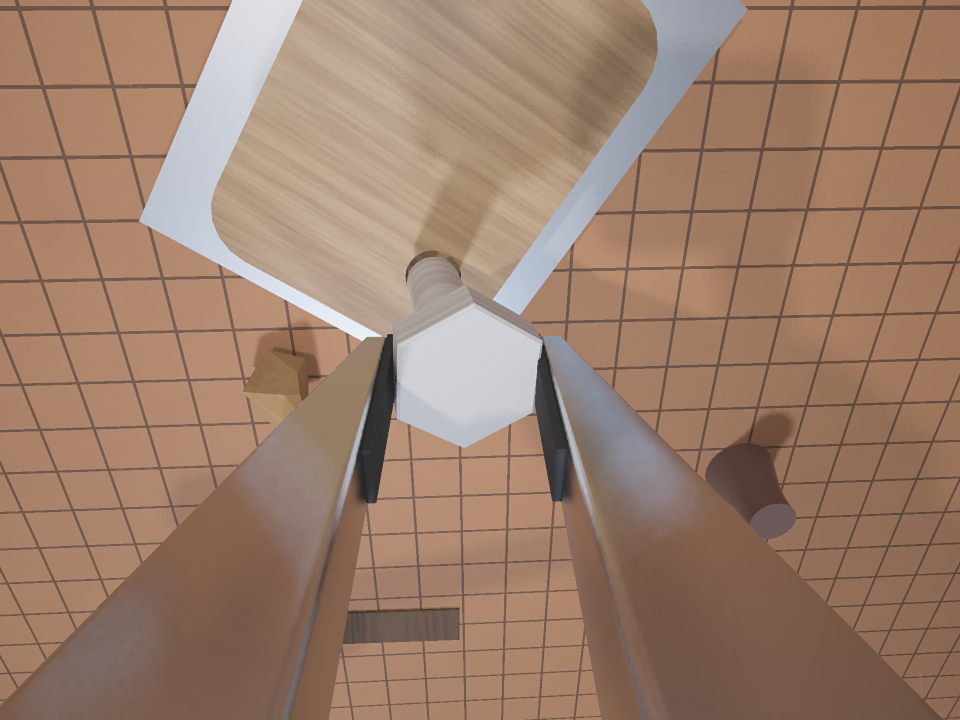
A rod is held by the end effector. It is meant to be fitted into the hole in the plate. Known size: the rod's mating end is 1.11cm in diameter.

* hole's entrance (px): x=433, y=277
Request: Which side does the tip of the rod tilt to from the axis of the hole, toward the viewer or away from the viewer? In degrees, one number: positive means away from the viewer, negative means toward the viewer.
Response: 1
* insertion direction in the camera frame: [-0.05, -0.48, 0.88]
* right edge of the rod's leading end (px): x=458, y=281
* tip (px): x=433, y=282
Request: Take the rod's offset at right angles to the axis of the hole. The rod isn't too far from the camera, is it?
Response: No, it isn't.
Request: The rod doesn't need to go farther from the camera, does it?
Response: Yes, it does.
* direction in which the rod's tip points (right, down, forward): [-0.19, -0.47, 0.86]
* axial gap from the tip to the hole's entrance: 6 mm
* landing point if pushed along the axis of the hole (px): x=433, y=272
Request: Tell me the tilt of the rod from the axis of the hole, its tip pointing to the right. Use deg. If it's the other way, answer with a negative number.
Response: -8
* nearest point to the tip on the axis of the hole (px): x=433, y=287
